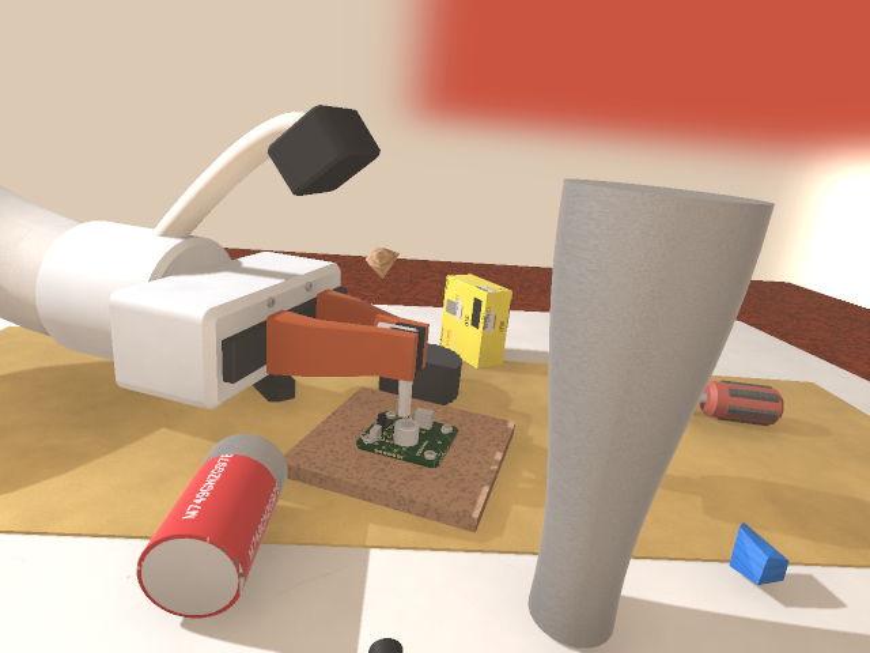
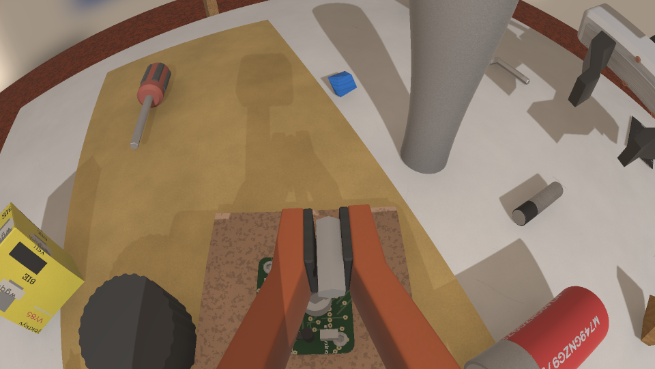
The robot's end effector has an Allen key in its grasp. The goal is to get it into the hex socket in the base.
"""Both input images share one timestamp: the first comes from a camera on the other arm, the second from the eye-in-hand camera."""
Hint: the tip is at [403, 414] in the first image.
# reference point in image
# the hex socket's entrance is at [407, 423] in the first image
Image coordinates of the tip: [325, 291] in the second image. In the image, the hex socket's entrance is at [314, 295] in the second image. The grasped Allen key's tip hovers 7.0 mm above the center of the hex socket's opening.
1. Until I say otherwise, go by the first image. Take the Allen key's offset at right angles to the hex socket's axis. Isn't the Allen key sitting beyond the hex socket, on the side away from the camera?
No
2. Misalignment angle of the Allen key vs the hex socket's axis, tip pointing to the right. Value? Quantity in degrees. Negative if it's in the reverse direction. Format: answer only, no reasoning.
1.2
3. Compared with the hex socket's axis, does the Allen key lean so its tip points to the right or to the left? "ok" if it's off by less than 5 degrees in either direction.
ok
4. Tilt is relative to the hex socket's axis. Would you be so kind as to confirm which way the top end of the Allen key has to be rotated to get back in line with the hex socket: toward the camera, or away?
Away
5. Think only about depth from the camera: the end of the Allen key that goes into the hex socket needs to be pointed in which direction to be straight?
Toward the camera
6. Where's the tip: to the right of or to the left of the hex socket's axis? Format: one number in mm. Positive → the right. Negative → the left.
-2
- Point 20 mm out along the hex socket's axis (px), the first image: [410, 387]
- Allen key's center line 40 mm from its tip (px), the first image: [408, 338]
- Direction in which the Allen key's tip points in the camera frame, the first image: [-0.08, 0.93, 0.35]
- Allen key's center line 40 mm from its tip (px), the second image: [328, 239]
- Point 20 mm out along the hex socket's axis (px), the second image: [311, 276]
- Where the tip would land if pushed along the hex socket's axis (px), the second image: [326, 297]
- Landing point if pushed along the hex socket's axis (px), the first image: [402, 427]
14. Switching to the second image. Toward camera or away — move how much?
1 mm away from the camera.
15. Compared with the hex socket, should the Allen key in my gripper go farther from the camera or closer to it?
It should go farther from the camera.
